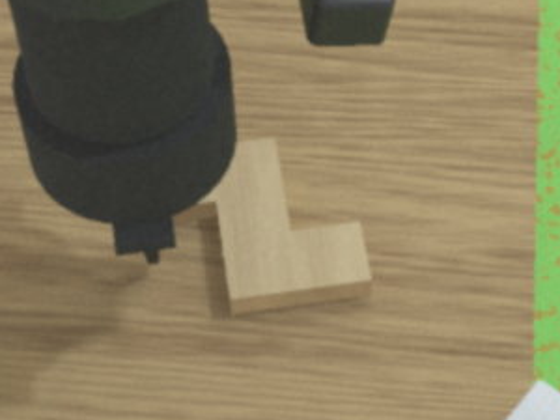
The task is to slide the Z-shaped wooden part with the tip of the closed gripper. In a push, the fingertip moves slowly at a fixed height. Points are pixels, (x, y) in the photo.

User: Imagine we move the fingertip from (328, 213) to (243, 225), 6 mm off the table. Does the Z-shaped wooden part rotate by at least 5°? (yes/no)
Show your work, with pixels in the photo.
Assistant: In the photo, it goes mostly left.
The center of mass is at (253, 223).
The push's line passes through the center of mass.
Pushing left, through the center of mass, slides it with almost no turn.
Answer: no
